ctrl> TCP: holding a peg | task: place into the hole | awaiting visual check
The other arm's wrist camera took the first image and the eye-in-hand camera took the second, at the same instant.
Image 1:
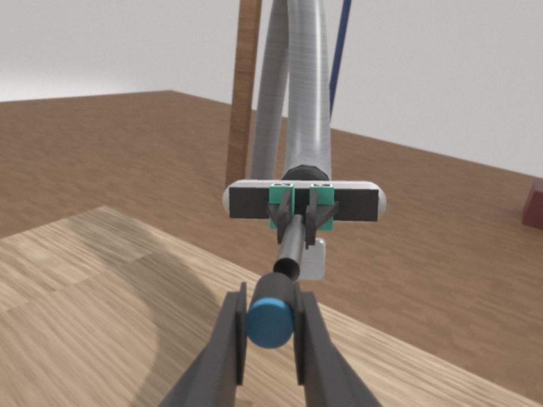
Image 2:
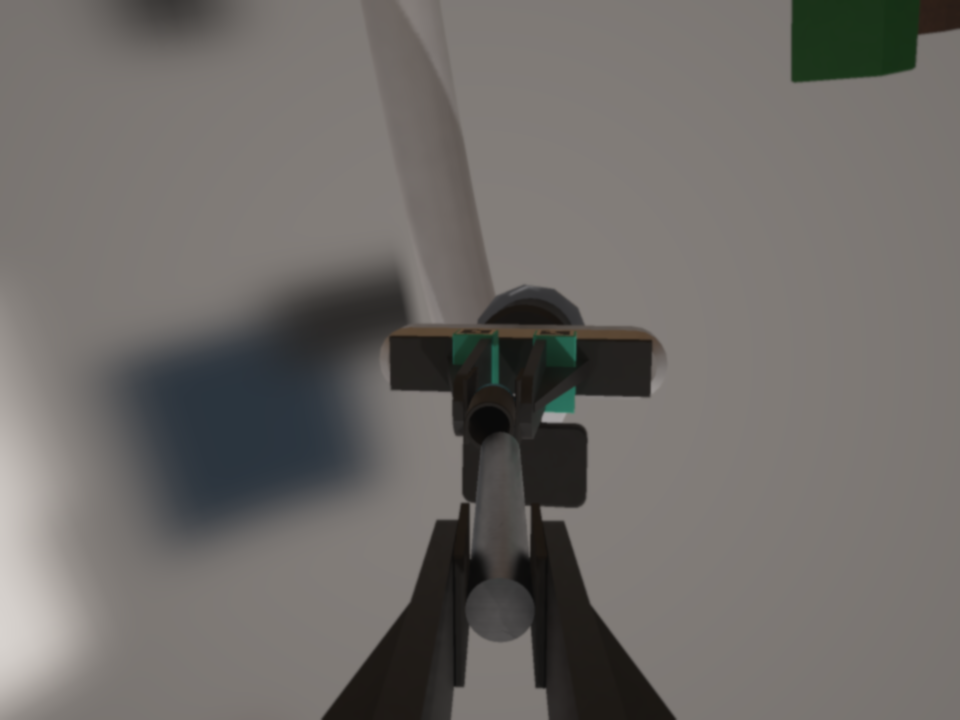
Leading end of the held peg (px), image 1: (286, 270)
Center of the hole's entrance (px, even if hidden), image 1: (275, 291)
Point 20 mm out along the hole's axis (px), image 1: (278, 272)
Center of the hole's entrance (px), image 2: (489, 426)
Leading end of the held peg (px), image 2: (500, 451)
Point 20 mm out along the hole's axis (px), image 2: (484, 445)
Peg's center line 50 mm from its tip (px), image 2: (500, 521)
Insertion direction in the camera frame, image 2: [0.07, -0.16, 0.98]
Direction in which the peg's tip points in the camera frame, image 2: [0.03, -0.16, 0.99]
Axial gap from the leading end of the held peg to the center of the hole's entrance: 11.4 mm
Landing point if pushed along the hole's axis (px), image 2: (501, 439)
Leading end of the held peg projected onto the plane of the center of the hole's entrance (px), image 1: (285, 281)
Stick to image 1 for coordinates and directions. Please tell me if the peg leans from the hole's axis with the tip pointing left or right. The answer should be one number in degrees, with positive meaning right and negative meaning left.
-2
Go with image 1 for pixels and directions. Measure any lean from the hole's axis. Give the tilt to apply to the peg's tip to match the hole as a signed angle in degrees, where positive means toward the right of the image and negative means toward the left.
+2°
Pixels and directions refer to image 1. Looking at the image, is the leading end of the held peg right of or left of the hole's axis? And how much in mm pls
Right, 3.1 mm
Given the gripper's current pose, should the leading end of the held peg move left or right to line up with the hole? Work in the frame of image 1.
Left
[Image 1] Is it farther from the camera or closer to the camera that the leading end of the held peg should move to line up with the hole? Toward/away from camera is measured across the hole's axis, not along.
Farther
